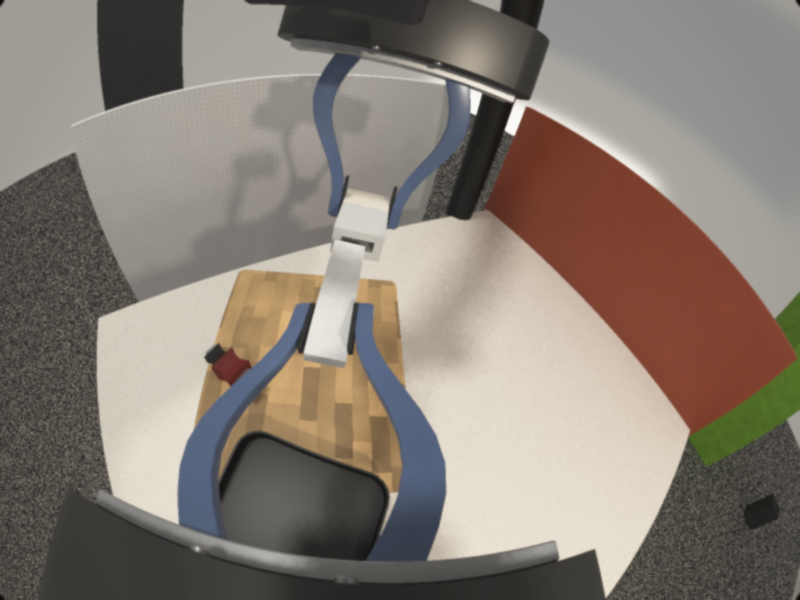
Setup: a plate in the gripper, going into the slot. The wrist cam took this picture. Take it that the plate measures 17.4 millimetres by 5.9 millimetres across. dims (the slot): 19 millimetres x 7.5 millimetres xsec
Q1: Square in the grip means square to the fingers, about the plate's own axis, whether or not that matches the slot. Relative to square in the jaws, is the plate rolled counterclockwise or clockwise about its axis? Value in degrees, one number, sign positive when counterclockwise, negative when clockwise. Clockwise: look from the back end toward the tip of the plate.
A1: -16
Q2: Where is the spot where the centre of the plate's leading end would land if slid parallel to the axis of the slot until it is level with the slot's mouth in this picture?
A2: (349, 244)
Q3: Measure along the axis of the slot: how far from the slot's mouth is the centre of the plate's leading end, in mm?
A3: 3 mm
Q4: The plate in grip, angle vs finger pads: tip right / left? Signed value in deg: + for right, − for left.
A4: 2
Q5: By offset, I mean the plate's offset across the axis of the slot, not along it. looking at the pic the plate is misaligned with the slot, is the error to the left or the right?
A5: to the left
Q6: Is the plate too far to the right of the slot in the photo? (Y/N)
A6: N
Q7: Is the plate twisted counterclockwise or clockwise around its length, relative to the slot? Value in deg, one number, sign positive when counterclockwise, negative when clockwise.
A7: -2
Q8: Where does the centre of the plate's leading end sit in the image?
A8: (349, 246)
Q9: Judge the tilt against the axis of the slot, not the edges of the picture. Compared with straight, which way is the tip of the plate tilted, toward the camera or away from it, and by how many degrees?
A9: Toward the camera, 2°
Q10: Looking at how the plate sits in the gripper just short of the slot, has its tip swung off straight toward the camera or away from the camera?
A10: Its tip has swung 2° toward the camera.
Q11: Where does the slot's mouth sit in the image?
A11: (356, 245)
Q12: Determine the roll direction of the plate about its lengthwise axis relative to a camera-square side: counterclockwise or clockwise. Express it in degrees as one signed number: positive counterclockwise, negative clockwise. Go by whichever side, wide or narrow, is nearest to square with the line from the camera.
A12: 0
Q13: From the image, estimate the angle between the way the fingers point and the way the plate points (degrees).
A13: 10
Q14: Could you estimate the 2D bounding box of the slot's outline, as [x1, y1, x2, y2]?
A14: [339, 236, 374, 253]
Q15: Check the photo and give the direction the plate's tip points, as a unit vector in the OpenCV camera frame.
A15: [0.03, -0.73, 0.68]
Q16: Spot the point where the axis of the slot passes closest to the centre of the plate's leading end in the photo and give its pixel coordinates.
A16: (356, 247)
